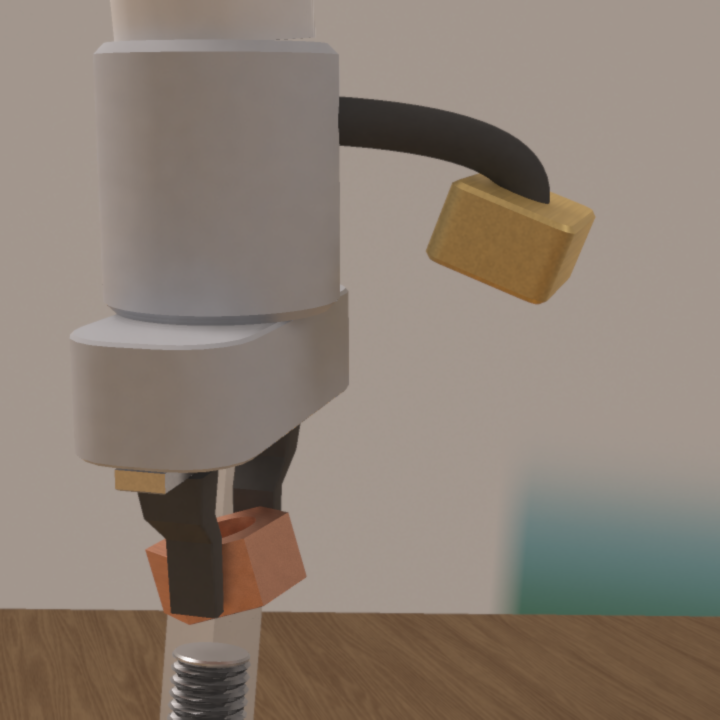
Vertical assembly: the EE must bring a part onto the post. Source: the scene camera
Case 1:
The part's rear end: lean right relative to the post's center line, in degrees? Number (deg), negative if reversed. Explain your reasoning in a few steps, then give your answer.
Lower end at (235,595)
10 mm back along its center line: (226,564)
If it were straight, that would be at (237,562)
The difference has a component of 11.7 px left
At about 3.38 px/mm, that's 11.7 / 3.38 = 3.5 mm
Its rear end leans asin(3.5 / 10) = 20° that way, so its lower end points right
Final answer: -20

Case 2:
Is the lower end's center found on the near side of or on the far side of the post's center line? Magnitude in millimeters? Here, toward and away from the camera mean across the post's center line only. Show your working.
Lower end at (235,595), post at (212,651)
Gap along the axis ≈ 17.8 mm
Pushed straight on, it lands at (230,654)
Its miss has a component of 2.1 px to the near side
Scale that way ≈ 0.9 px/mm
Offset = 2.1 / 0.9 = 2.3 mm
Final answer: 2.3 mm to the near side

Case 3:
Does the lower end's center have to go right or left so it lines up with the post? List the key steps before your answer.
Lower end at (235,595), post at (212,651)
Gap along the axis ≈ 17.8 mm
Pushed straight on, it lands at (230,654)
Its miss has a component of 19.0 px right
Scale that way ≈ 3.36 px/mm
Offset = 19.0 / 3.36 = 5.7 mm
Final answer: left

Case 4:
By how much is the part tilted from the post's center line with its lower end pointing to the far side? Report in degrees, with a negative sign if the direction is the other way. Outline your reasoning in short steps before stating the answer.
If it were straight, the part would be seen about 77° from end-on
It's seen about 75° from end-on
Its rear end leans 77 - 75 = 2° to the near side, so its lower end points to the far side
Final answer: 2

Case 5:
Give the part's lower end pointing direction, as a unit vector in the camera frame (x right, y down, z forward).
[0.26, 0.96, 0.11]

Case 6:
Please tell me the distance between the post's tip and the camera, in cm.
40.9 cm

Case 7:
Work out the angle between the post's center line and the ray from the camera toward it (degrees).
75

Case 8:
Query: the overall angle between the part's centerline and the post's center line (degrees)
20

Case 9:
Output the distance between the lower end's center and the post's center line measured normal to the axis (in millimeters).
6.1
